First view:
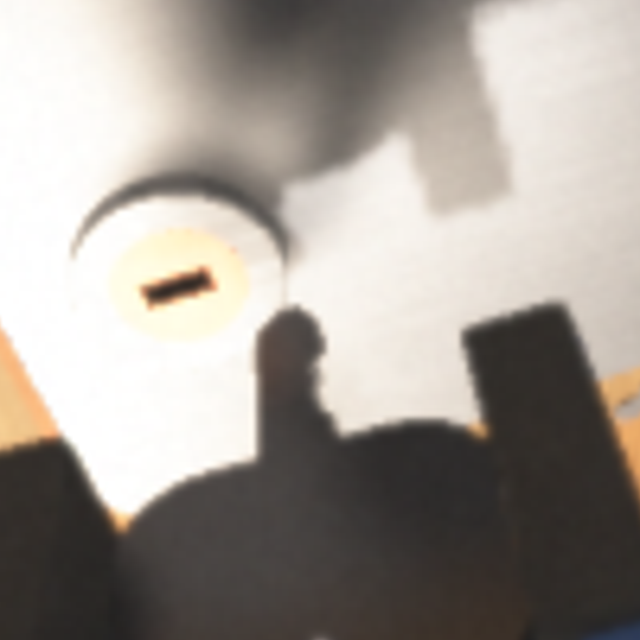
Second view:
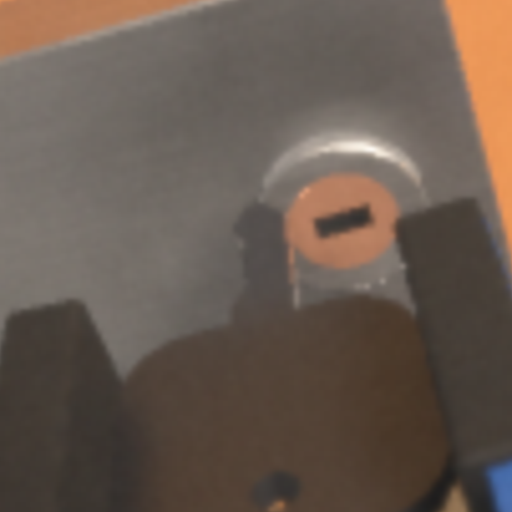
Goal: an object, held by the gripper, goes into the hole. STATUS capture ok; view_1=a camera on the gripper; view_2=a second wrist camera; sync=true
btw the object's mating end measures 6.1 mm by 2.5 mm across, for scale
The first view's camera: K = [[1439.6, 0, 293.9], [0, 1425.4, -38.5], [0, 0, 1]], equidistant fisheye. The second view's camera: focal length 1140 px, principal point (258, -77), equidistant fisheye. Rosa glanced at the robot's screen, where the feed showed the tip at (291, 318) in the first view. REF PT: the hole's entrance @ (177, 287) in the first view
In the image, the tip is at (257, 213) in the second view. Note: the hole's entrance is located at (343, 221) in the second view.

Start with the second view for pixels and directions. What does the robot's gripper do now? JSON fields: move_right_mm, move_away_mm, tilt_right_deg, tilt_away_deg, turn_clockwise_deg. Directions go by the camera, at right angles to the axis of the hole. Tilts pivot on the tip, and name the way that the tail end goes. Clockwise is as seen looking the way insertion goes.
{"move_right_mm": 9.2, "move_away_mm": 3.2, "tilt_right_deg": -2, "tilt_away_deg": -4, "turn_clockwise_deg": -1}
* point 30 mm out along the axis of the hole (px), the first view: (185, 539)
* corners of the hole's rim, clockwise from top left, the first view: (136, 285), (208, 264), (219, 289), (148, 310)
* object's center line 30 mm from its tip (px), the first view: (311, 558)
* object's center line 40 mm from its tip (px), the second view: (281, 491)
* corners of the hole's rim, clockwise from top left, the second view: (312, 219), (368, 203), (375, 224), (319, 239)
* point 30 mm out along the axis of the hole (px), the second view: (369, 394)
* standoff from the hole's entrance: 2.1 mm
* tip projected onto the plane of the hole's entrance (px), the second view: (257, 204)
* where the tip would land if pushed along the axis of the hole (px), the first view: (289, 304)
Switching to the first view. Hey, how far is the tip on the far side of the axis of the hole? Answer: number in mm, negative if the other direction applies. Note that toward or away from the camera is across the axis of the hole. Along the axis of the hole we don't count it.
2.6
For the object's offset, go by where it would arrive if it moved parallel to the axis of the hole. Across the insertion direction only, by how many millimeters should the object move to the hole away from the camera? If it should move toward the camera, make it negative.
-2.6 mm
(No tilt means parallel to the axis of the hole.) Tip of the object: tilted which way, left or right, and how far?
2° to the right
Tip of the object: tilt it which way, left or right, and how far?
2° to the left
